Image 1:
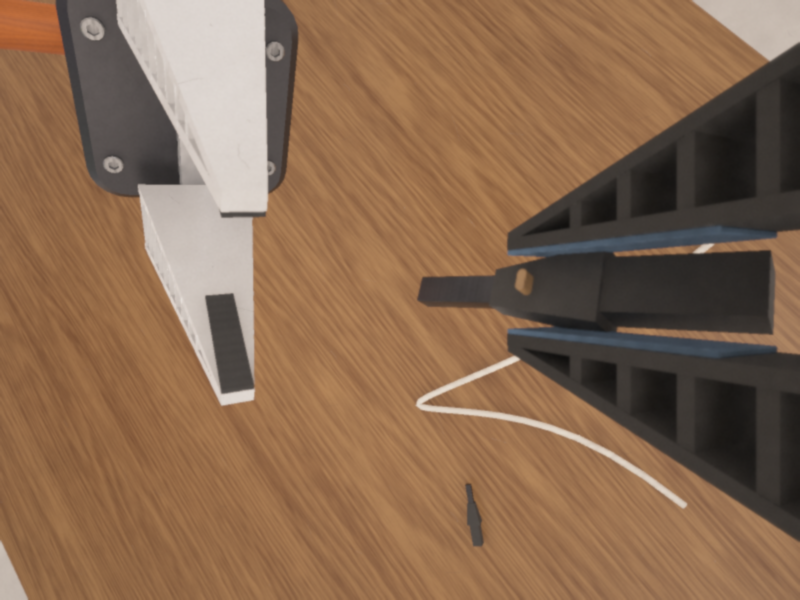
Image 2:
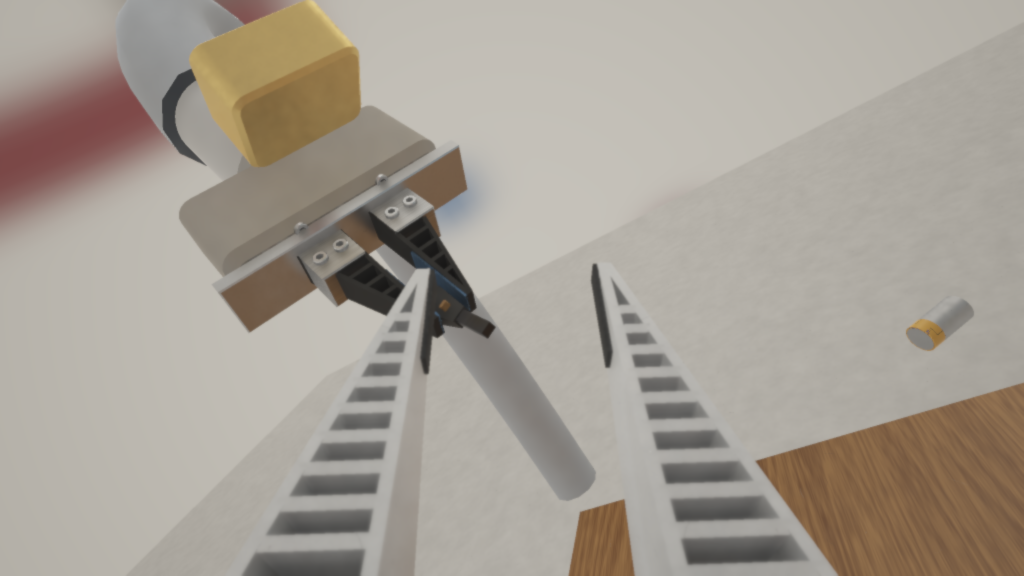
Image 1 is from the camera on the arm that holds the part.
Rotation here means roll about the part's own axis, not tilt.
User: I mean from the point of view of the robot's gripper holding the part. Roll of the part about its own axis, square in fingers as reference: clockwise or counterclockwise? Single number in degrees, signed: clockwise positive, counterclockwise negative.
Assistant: 20
